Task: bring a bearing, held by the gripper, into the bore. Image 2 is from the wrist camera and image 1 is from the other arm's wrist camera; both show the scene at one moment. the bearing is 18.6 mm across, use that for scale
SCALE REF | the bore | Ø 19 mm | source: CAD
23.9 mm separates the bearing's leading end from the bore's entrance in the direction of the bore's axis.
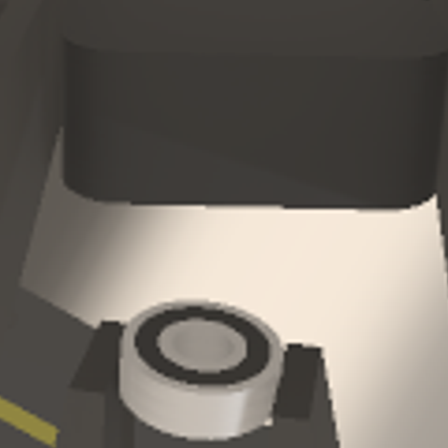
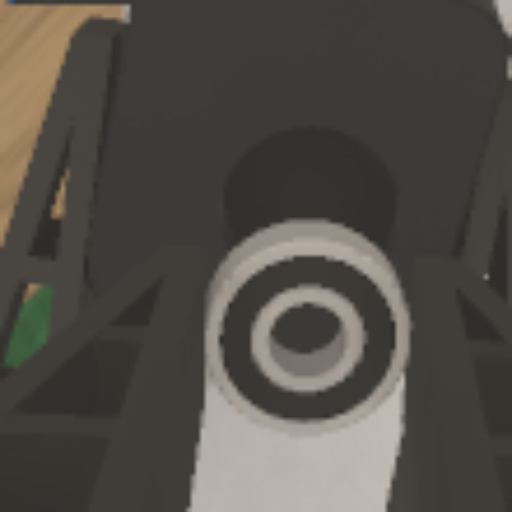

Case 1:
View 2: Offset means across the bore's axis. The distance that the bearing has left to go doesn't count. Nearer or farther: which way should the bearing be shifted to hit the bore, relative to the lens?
Nearer
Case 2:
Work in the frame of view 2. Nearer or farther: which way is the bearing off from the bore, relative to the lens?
Farther
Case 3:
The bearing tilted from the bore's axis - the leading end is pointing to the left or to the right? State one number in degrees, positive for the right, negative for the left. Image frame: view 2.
-4
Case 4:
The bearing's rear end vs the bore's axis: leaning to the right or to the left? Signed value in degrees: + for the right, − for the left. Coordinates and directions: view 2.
4
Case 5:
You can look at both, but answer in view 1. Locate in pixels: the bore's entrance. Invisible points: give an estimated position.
(213,146)
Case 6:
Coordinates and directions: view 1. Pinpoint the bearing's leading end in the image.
(202,344)
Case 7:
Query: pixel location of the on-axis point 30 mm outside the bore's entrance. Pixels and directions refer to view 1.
(203,382)
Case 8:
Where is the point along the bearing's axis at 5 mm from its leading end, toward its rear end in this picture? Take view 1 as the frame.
(198,380)
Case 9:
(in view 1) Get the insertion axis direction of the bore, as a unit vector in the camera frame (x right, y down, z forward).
[0.01, -0.92, -0.38]
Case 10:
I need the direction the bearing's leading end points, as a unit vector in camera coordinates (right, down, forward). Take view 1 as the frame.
[0.06, -0.89, -0.45]
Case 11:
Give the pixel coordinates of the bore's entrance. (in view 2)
(309,215)
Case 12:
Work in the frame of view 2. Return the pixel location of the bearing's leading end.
(304,317)
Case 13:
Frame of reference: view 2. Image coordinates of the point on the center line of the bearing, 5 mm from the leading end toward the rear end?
(306,335)
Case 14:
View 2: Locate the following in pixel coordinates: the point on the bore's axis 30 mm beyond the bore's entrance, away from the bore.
(303,325)
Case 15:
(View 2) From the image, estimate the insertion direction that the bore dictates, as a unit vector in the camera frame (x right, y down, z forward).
[0.10, -0.48, 0.87]
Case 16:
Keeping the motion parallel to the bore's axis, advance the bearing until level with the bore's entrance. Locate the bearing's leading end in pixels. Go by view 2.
(308,231)
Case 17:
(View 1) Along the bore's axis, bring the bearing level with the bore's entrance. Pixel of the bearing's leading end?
(210,152)
